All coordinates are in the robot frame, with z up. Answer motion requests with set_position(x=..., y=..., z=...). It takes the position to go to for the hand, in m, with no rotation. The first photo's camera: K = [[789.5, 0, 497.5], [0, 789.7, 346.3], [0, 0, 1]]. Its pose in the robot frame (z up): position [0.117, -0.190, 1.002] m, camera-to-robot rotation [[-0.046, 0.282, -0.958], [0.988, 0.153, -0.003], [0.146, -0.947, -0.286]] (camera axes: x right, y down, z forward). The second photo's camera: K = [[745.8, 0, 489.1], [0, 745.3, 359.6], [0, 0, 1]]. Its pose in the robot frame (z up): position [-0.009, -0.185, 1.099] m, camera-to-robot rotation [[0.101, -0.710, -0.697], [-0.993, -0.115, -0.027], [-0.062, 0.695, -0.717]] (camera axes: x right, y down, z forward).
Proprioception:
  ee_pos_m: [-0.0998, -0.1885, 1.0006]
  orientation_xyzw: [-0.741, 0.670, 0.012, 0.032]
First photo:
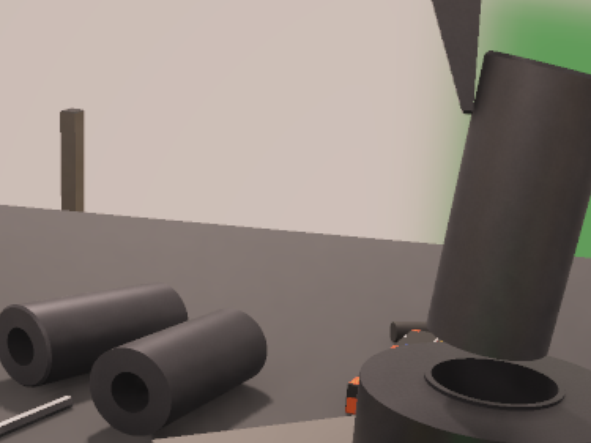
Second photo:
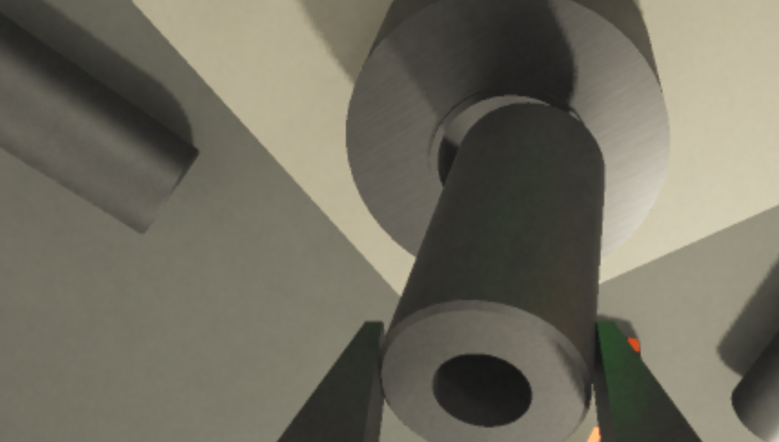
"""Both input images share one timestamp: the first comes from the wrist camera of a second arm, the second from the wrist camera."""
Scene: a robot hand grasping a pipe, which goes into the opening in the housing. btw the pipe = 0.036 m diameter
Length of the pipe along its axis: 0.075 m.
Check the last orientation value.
[-0.741, 0.670, 0.012, 0.032]

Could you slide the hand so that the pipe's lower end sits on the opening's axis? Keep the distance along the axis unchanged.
set_position(x=-0.1068, y=-0.1845, z=1.0006)
